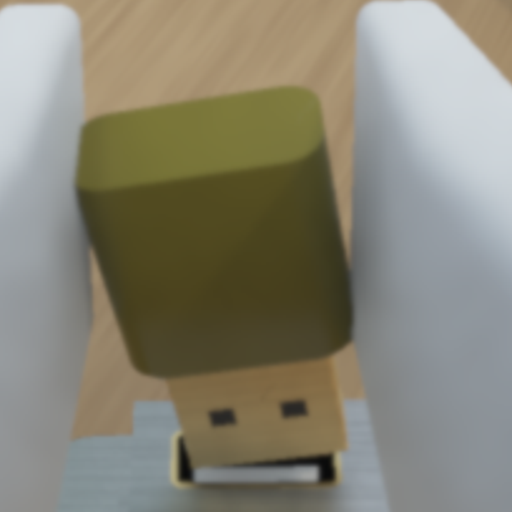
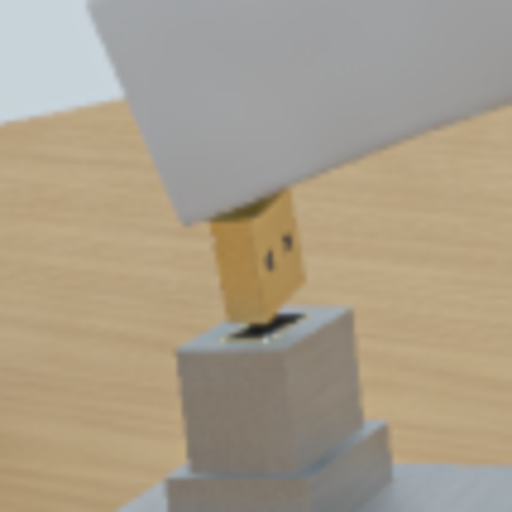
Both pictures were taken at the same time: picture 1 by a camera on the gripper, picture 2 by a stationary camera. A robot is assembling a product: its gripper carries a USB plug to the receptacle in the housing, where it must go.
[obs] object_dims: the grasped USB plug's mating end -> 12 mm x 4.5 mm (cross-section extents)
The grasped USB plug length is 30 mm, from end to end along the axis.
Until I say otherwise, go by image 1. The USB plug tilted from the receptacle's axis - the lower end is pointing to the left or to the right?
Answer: Right
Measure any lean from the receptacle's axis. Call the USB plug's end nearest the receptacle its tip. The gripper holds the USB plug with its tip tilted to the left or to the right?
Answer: The tip is tilted to the right.
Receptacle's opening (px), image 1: (255, 458)
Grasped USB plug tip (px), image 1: (269, 439)
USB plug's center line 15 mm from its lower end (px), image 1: (235, 301)
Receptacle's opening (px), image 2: (265, 328)
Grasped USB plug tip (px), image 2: (267, 302)
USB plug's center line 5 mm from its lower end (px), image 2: (259, 258)
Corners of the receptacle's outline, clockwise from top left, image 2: (221, 341), (266, 314), (308, 314), (264, 341)
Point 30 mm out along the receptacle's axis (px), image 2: (233, 38)
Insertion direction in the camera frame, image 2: [0.05, 0.95, 0.32]
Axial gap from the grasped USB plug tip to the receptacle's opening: 2.4 mm
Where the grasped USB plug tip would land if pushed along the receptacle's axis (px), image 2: (270, 325)
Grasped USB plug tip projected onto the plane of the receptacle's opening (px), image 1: (268, 459)
